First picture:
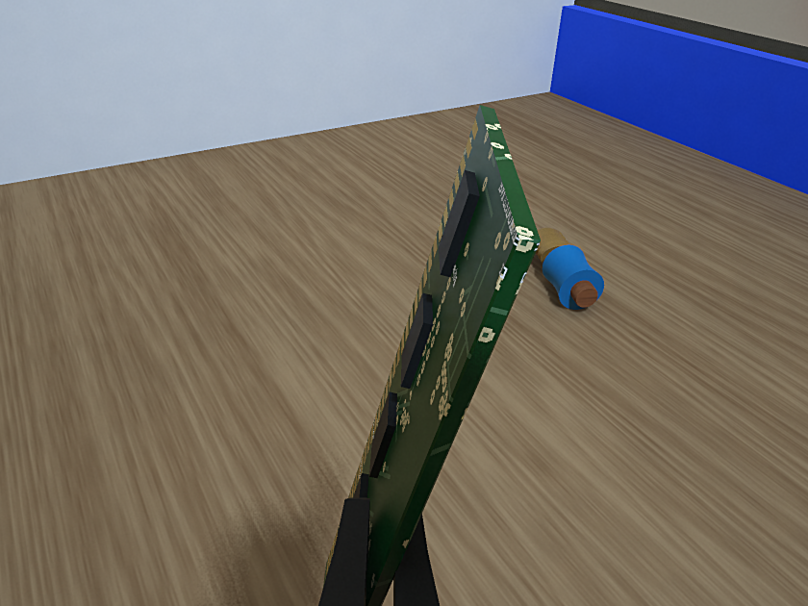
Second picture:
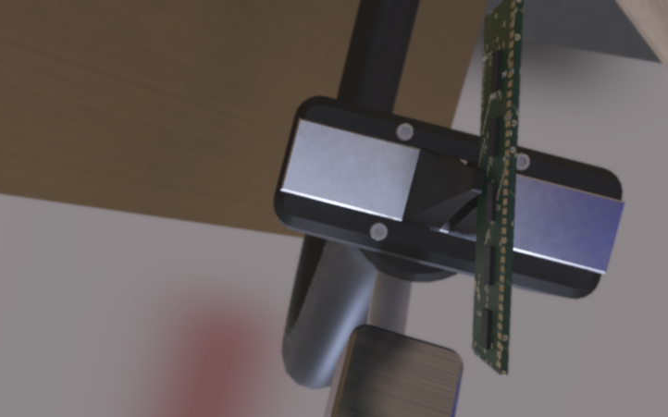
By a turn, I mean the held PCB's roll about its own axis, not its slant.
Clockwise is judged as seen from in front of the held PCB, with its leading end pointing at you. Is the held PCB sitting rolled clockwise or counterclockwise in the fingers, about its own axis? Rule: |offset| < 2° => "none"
Counterclockwise
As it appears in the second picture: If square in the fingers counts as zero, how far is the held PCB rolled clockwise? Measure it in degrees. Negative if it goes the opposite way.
-13.2
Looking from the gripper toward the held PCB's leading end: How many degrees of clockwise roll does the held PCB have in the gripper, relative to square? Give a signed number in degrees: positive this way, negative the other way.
13.2
